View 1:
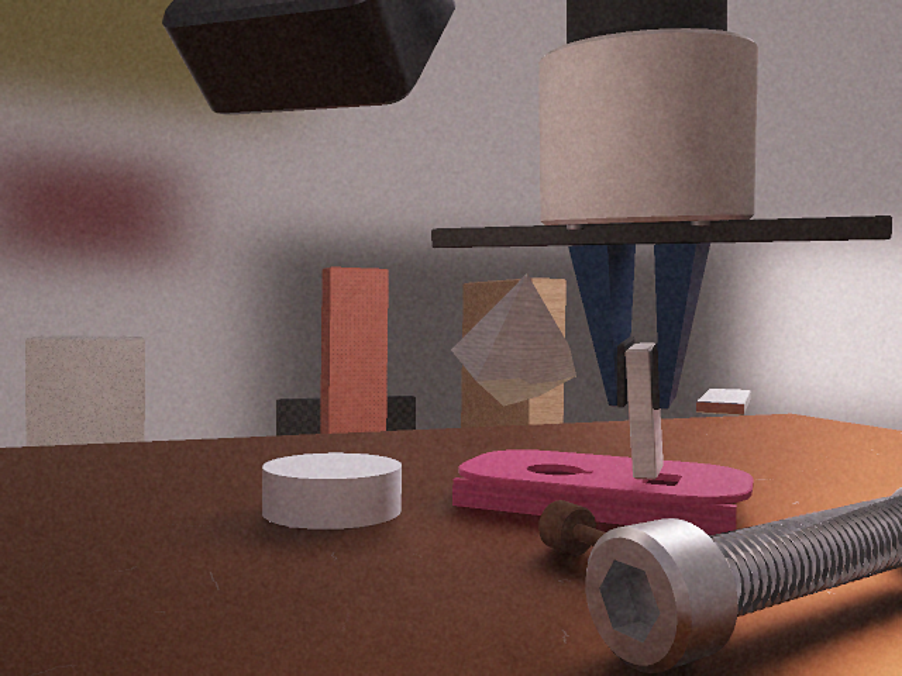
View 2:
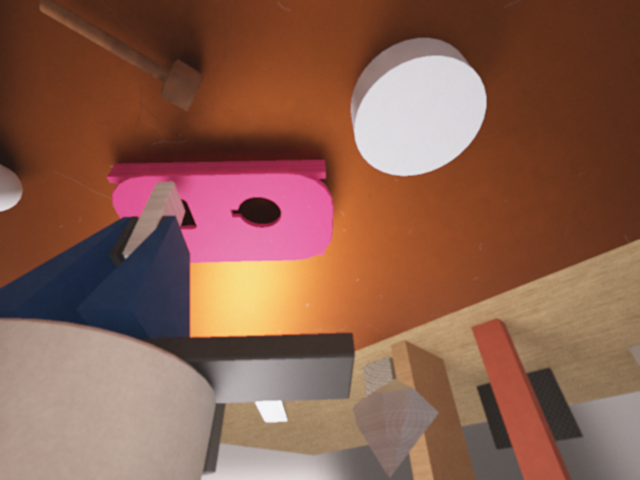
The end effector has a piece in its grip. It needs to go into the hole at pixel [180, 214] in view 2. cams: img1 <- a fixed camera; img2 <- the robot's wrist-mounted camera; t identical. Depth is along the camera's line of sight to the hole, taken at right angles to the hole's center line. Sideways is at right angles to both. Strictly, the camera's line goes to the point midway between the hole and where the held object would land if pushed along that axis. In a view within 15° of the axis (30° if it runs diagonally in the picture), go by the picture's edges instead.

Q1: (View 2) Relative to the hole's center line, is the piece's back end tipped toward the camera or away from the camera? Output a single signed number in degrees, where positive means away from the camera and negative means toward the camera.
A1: -6.9

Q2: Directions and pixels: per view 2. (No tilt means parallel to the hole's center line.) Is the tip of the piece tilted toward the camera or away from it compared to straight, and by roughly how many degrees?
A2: Away from the camera, 6.9°

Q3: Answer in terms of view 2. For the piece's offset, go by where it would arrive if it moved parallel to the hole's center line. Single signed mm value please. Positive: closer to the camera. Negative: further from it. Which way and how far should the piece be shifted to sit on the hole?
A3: -13

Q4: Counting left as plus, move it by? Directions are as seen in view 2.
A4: -5 mm

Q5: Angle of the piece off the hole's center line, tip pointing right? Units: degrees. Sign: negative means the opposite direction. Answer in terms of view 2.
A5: -0.1
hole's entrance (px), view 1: [662, 479]
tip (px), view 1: [648, 473]
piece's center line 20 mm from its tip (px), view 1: [644, 407]
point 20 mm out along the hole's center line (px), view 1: [663, 415]
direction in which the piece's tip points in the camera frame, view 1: [0.08, 0.99, 0.10]
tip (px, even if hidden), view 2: [171, 197]
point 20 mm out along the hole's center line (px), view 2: [167, 250]
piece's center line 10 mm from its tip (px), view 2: [165, 212]
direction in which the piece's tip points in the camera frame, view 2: [-0.09, -0.68, 0.72]
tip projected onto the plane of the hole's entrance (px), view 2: [174, 189]
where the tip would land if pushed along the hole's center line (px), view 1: [648, 487]
